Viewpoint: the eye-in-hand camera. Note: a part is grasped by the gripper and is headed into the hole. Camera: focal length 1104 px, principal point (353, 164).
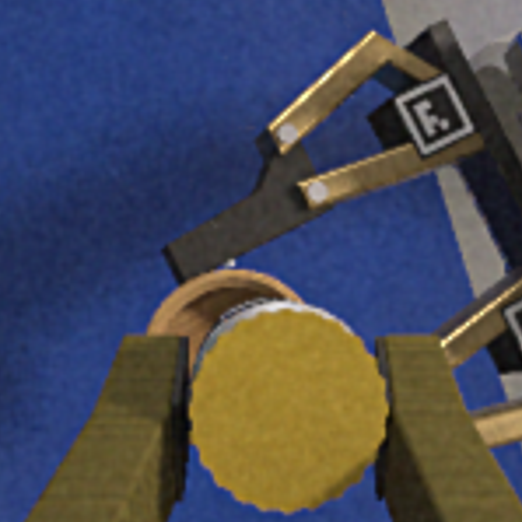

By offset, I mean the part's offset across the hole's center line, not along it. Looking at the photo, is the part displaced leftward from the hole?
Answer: No
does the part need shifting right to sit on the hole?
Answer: no
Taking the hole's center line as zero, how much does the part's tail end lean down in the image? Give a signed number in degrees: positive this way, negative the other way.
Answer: 0
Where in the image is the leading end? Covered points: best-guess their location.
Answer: (269, 372)
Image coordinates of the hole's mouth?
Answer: (232, 360)
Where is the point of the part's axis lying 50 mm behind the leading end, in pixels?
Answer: (284, 400)
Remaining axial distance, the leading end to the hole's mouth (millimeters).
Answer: Can't tell exactly when looking along the axis: about 18 to 43 mm. A side view would help.
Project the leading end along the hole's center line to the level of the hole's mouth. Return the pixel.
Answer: (264, 362)
